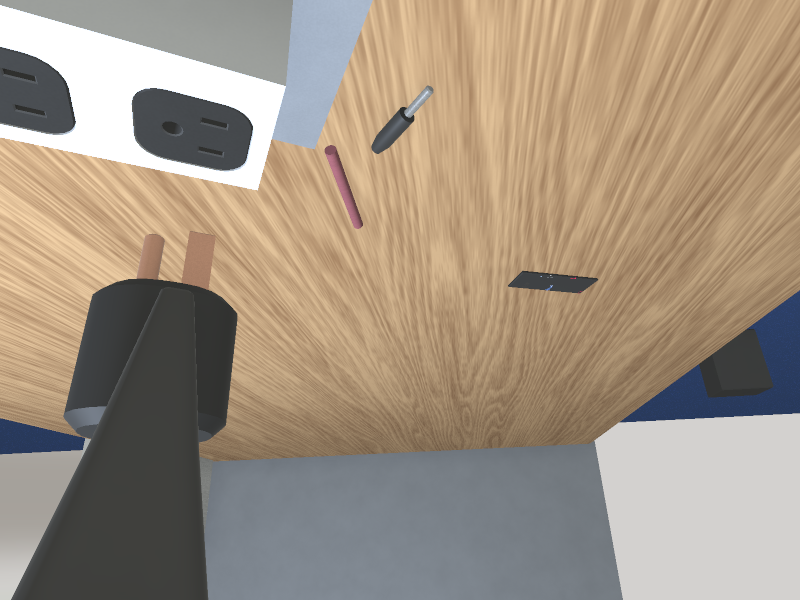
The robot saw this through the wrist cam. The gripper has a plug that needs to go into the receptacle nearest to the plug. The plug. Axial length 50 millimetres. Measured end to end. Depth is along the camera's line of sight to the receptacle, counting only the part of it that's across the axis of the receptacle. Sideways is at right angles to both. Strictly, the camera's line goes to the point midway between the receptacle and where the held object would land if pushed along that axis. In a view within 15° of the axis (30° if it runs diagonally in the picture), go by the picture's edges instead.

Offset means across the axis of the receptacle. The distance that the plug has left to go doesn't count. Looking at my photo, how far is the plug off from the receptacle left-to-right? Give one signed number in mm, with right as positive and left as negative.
+1.1 mm
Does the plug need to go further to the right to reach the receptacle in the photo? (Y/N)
N
